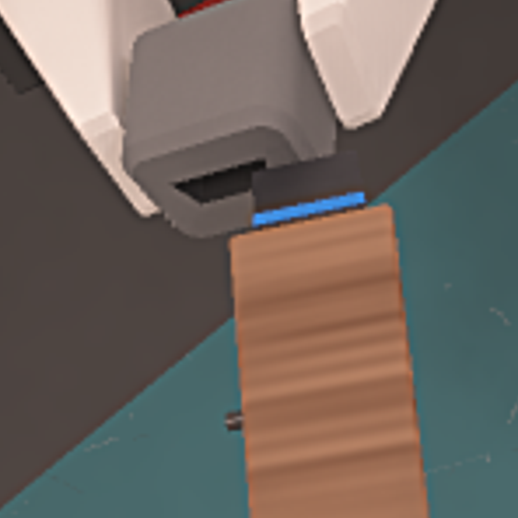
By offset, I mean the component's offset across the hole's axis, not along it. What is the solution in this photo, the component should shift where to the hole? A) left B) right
A

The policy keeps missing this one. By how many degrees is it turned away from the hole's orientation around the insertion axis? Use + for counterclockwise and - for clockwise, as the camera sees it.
-13°

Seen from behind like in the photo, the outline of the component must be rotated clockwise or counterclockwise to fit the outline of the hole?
counterclockwise

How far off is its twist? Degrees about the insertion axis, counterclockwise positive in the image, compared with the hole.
-13

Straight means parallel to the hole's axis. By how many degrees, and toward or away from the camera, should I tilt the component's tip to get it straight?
17 degrees, toward the camera.

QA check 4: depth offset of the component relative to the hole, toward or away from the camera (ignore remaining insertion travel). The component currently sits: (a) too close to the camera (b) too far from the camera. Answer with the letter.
a

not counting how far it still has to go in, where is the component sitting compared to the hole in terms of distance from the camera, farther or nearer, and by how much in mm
nearer, 4.9 mm

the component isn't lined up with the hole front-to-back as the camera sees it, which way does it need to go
back, away from the camera

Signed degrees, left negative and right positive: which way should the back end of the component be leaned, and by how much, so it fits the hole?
-4°

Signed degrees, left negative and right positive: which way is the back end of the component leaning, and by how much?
+4°

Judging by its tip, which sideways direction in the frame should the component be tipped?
Right
